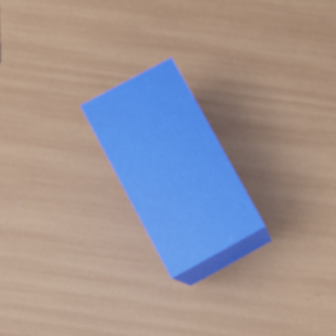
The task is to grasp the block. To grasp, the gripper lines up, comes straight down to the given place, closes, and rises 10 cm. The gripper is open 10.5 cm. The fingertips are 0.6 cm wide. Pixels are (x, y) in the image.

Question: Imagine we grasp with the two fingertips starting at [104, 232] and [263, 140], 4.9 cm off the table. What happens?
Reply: It's held firmly, and lifts cleanly.
